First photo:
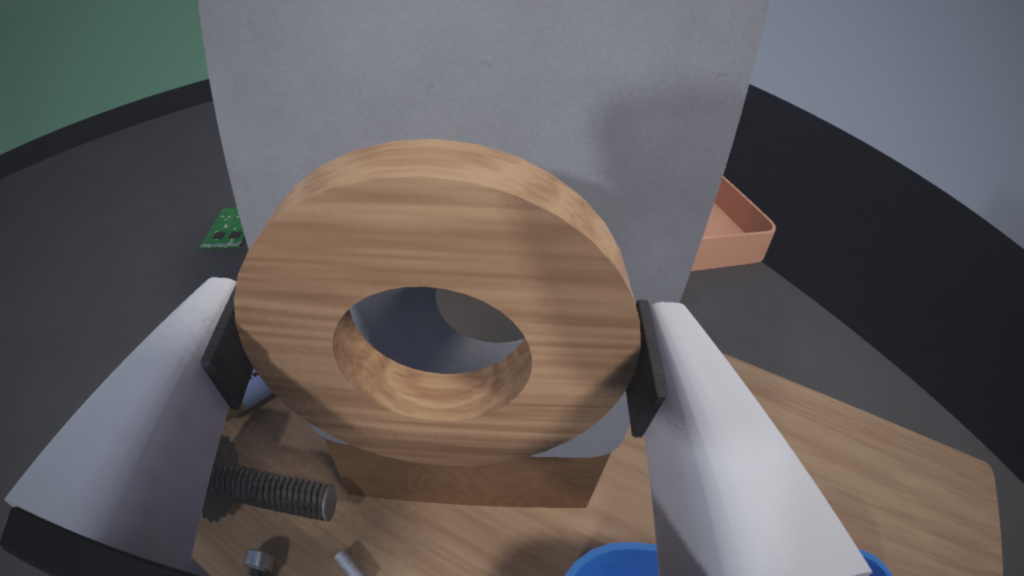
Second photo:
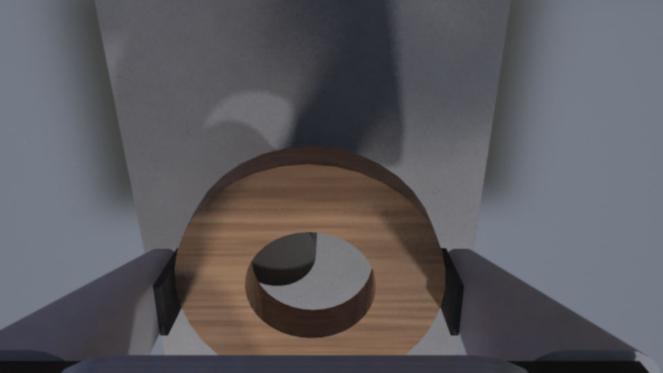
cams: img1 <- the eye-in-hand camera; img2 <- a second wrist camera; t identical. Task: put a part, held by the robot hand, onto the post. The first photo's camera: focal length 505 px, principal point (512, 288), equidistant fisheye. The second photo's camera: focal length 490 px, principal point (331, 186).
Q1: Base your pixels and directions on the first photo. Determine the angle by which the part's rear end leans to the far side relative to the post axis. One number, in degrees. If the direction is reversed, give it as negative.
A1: 0
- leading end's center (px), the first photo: (438, 315)
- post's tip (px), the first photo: (497, 300)
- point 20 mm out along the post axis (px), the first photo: (494, 400)
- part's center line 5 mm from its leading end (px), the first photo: (434, 338)
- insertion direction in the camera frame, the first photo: [0.00, -0.65, 0.76]
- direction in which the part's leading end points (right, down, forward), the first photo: [0.00, -0.65, 0.76]
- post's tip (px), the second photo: (275, 252)
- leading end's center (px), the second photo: (312, 262)
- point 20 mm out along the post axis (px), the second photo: (265, 306)
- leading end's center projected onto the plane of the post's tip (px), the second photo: (312, 252)
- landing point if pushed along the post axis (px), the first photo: (441, 297)
